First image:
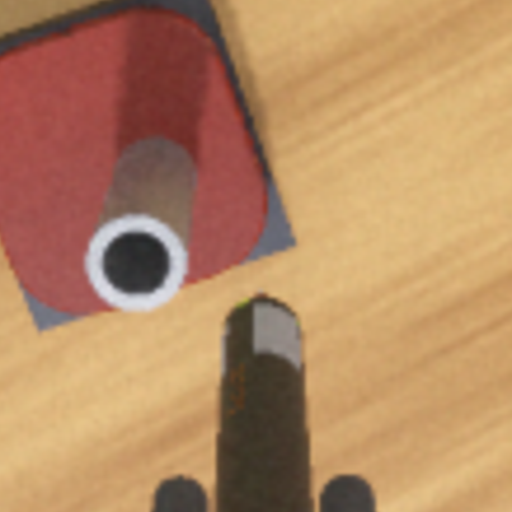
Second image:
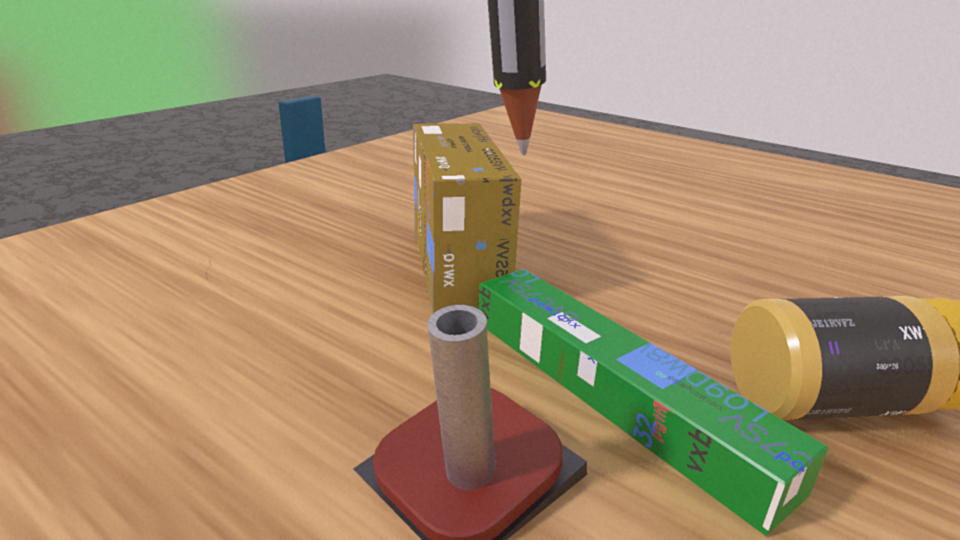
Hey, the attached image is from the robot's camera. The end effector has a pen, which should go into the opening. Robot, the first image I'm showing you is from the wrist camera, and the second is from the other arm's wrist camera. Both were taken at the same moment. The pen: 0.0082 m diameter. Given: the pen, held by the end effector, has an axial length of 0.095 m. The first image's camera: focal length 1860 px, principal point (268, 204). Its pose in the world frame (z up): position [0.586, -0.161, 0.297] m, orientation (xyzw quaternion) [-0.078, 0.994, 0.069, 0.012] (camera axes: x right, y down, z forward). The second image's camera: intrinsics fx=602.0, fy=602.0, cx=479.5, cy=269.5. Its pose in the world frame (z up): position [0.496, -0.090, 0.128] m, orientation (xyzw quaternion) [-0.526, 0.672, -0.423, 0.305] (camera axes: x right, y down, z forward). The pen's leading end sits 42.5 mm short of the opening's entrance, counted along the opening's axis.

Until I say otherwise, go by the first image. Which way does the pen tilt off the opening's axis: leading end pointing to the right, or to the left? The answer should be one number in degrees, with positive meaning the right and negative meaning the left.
-0.2
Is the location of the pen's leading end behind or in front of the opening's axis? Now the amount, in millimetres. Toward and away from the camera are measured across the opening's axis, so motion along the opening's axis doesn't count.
10.7 mm in front
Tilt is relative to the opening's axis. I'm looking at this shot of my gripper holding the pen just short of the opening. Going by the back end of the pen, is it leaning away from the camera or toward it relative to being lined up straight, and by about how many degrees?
Away from the camera, 2.1°
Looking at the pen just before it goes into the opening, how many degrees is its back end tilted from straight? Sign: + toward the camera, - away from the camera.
-2.1°
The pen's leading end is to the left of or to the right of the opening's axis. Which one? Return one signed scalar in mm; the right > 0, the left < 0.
15.2
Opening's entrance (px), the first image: (136, 263)
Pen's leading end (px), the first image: (261, 294)
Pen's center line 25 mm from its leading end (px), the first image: (262, 380)
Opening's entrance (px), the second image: (456, 322)
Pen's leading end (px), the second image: (523, 154)
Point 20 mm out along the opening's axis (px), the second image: (449, 243)
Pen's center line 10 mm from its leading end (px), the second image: (520, 94)
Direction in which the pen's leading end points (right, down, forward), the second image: [0.09, 0.84, 0.54]
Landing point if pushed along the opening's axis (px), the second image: (527, 352)
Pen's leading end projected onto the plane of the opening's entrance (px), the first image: (260, 198)
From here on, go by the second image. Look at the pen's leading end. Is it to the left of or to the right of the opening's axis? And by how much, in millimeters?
14.5 mm right
